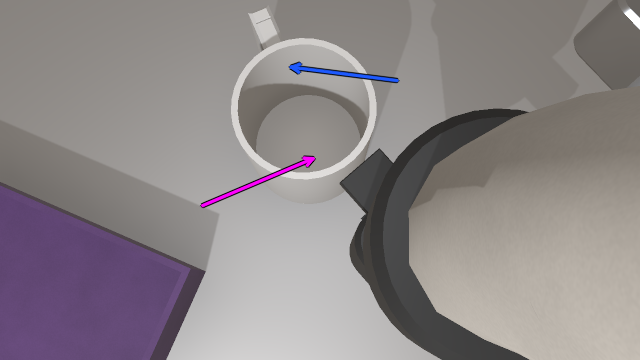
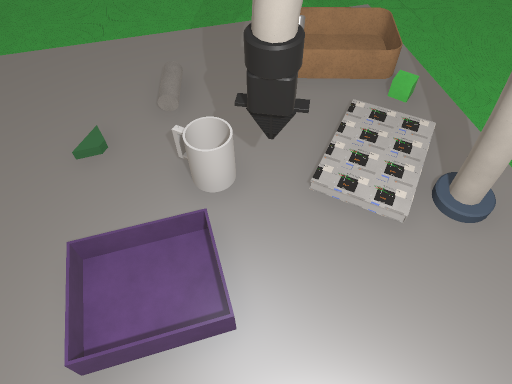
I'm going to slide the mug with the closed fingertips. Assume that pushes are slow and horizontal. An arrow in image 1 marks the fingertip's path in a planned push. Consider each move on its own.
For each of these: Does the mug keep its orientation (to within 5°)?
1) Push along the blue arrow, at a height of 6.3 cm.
No.
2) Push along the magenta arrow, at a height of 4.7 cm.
No.
